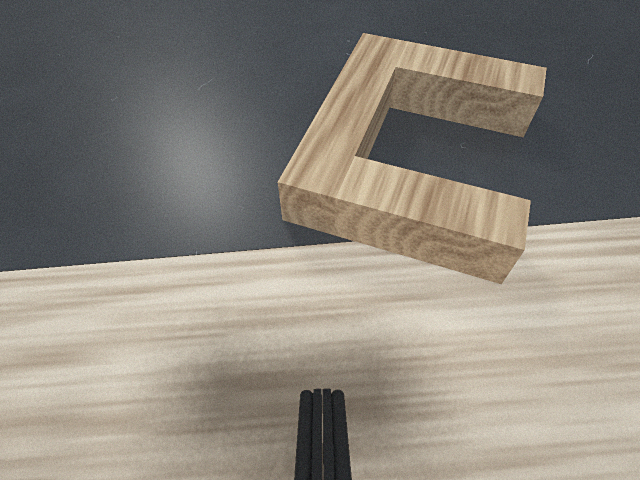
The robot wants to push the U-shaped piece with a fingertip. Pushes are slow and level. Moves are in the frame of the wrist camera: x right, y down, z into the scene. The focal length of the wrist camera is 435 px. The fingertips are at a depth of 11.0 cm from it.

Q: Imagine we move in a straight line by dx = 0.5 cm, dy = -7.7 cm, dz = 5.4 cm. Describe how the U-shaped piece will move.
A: It slides, and turns clockwise by about 15° (seen from above).
